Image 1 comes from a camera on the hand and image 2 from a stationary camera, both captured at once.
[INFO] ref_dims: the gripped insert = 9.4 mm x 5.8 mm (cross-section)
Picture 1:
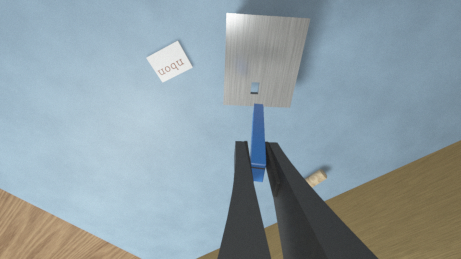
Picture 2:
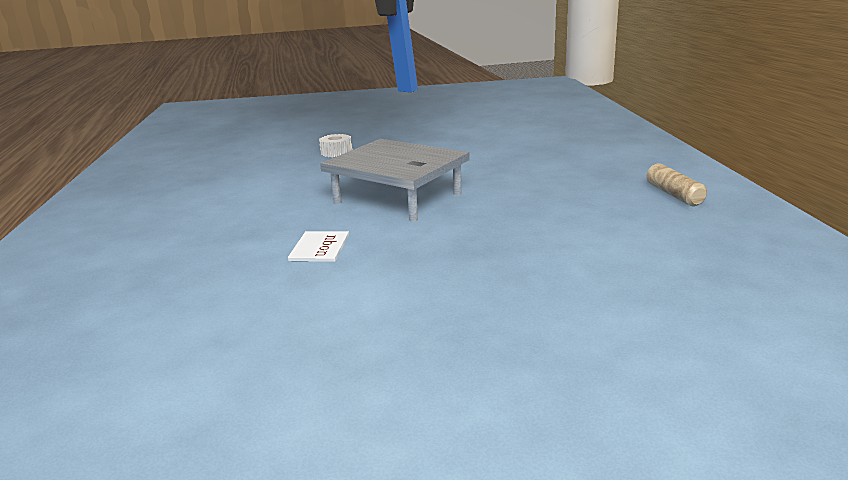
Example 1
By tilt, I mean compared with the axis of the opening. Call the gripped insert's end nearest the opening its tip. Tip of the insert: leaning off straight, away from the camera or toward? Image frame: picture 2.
Away
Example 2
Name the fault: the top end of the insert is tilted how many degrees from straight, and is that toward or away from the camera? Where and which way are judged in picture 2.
6 degrees toward the camera
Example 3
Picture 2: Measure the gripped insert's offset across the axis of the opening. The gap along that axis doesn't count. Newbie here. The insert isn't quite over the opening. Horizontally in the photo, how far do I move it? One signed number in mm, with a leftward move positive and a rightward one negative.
-2.5 mm
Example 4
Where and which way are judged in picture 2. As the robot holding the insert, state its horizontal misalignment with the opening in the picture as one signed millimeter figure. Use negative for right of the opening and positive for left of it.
+2.5 mm
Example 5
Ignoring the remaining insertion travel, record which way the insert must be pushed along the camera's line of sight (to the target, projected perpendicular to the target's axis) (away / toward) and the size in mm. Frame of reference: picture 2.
Away, 2.3 mm
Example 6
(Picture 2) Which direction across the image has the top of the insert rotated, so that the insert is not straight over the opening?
Left
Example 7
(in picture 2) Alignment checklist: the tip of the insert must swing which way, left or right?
left
